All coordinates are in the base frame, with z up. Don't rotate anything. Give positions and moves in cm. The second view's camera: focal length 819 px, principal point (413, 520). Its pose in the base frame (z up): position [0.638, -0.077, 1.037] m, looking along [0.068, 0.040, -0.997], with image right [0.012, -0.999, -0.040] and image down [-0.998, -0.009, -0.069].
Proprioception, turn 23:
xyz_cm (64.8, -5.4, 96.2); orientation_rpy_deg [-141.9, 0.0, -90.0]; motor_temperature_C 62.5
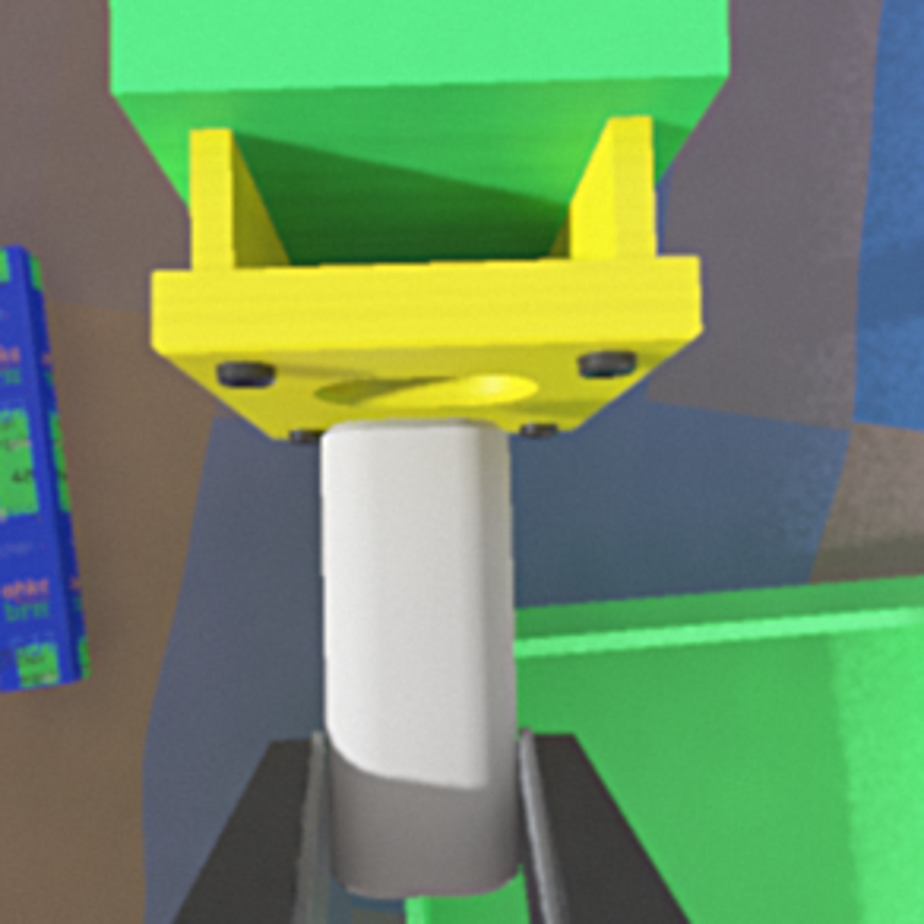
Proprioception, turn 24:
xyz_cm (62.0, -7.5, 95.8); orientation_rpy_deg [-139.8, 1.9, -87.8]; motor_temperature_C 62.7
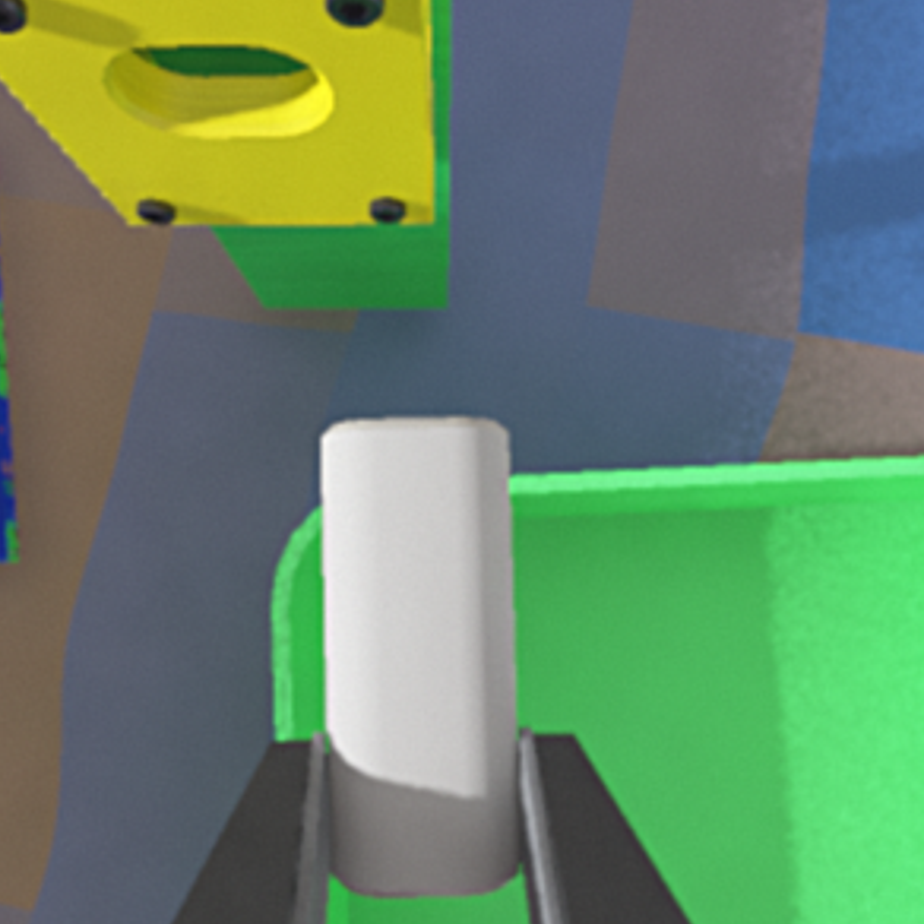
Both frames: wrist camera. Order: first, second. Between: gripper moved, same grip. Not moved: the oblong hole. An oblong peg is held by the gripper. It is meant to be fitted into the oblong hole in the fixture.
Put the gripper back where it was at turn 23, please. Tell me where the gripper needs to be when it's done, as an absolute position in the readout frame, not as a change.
(64.8, -5.4, 96.2)
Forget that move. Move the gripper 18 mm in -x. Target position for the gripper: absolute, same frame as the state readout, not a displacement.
(60.2, -7.5, 95.8)
